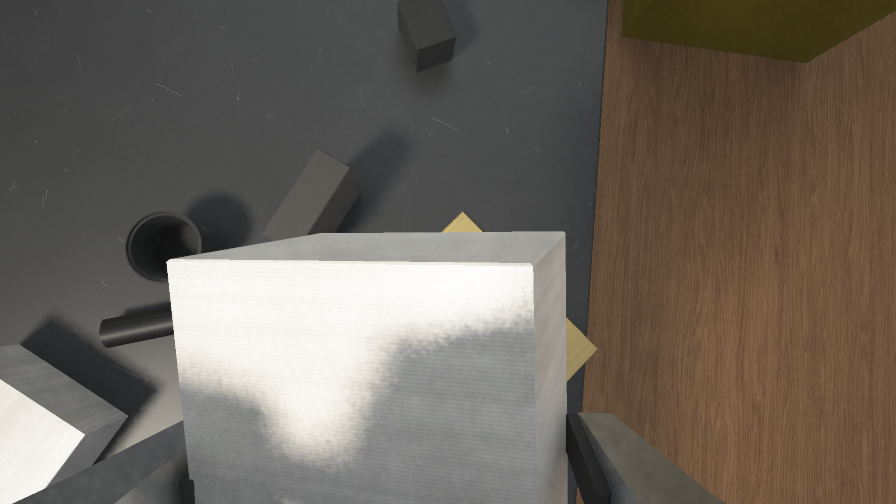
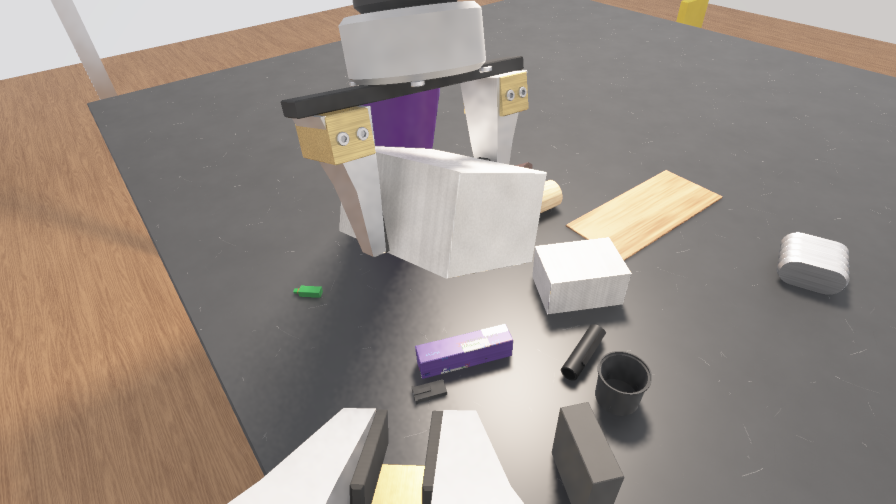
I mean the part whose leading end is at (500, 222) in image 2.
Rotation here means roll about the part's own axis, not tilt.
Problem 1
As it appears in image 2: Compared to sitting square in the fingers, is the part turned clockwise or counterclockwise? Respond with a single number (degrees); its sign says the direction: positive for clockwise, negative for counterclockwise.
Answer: 16.0
